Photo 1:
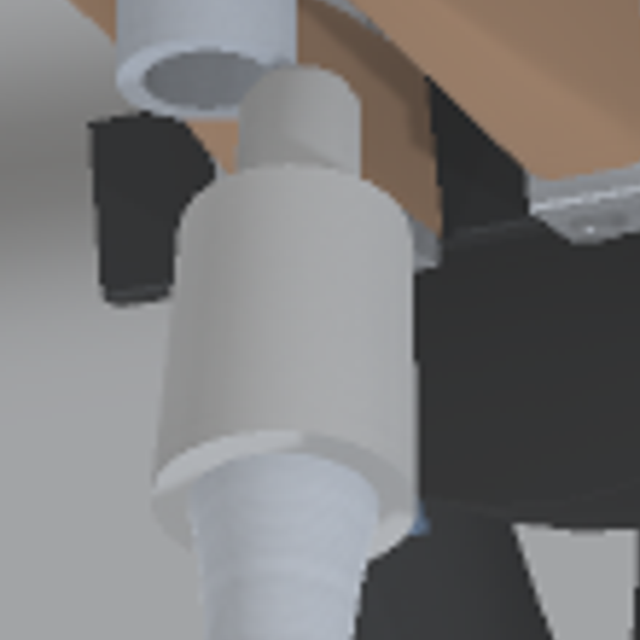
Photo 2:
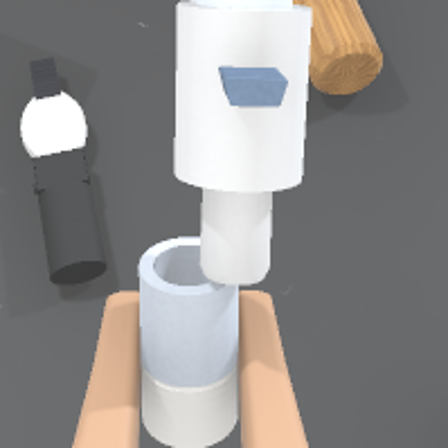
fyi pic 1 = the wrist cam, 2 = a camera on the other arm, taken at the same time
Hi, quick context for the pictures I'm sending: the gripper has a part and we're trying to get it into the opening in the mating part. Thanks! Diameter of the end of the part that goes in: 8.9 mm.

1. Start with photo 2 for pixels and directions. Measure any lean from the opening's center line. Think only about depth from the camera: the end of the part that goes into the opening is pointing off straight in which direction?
Toward the camera

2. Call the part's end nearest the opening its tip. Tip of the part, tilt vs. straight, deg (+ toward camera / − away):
15°

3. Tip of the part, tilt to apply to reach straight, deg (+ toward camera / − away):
-15°

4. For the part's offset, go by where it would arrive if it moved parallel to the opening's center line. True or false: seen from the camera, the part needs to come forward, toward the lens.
False

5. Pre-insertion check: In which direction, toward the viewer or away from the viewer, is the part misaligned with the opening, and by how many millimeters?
Toward the viewer, 4 mm

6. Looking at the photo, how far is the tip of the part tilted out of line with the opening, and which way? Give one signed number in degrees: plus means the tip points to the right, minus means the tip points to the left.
-2°

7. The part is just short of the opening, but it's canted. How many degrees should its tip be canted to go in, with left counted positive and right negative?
-2°

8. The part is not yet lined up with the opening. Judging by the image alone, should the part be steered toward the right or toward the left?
Toward the left

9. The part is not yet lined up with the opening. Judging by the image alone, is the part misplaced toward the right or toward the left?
Toward the right
